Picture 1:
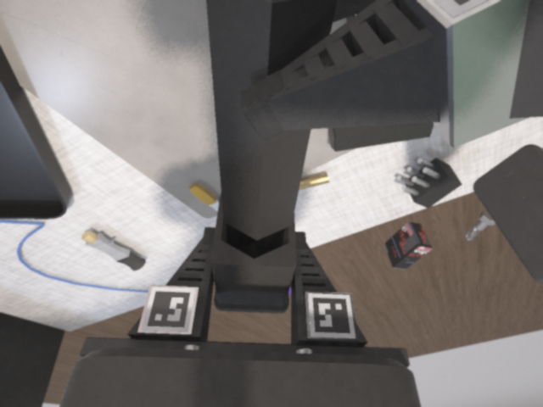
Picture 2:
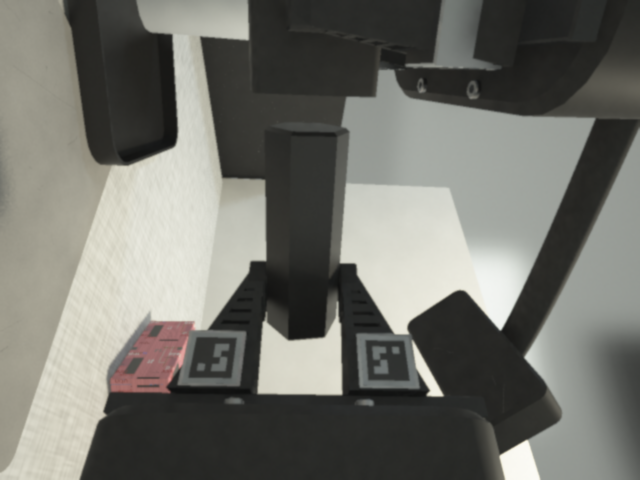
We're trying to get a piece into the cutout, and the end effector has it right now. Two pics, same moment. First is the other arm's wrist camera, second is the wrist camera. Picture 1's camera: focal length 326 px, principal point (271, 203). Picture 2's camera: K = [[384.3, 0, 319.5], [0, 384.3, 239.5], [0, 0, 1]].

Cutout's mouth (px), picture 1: (255, 225)
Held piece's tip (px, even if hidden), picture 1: (258, 210)
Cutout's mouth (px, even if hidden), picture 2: (308, 92)
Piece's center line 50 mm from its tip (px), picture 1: (266, 81)
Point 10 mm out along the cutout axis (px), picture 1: (256, 209)
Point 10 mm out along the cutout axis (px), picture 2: (307, 127)
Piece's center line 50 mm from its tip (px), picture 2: (303, 269)
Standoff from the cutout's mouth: 9.9 mm
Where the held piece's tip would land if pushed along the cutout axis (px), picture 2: (309, 92)
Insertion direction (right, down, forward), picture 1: [-0.07, 0.63, 0.78]
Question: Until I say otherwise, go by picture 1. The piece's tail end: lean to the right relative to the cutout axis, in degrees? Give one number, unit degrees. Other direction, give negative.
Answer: 0
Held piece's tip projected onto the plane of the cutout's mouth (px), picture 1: (257, 225)
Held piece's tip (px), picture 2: (308, 126)
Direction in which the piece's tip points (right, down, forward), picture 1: [-0.07, 0.63, 0.78]
